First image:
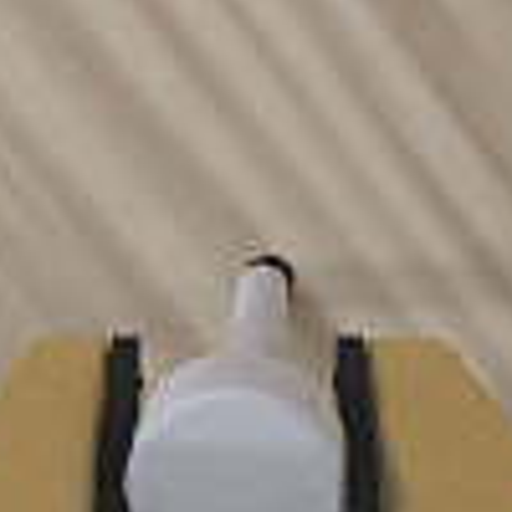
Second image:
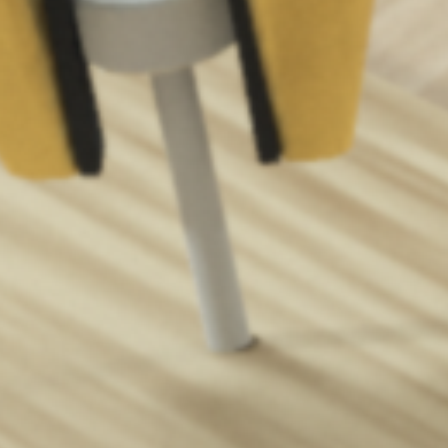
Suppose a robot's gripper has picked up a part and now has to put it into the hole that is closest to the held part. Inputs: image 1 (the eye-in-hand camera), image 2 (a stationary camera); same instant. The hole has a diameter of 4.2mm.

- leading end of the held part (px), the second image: (229, 342)
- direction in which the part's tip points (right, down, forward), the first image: [0.07, -0.10, 0.99]
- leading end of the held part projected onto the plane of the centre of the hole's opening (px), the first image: (263, 287)
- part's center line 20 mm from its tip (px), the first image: (249, 393)
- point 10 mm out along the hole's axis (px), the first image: (271, 328)
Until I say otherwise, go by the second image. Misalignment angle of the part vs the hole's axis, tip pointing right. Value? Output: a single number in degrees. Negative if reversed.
4
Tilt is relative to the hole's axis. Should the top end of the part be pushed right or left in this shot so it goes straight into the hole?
Right.
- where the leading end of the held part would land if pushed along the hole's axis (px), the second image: (230, 345)
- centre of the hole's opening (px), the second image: (236, 342)
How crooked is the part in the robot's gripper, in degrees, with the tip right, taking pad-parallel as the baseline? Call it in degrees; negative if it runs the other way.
4
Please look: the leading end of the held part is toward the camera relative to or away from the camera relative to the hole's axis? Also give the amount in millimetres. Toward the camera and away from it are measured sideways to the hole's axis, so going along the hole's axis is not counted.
0.5 mm toward
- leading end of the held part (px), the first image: (263, 288)
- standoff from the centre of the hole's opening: 0.3 mm
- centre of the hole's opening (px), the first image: (269, 280)
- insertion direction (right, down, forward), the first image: [0.00, -0.09, 1.00]
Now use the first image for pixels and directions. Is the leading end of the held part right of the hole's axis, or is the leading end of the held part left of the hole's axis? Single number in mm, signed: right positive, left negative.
-0.5
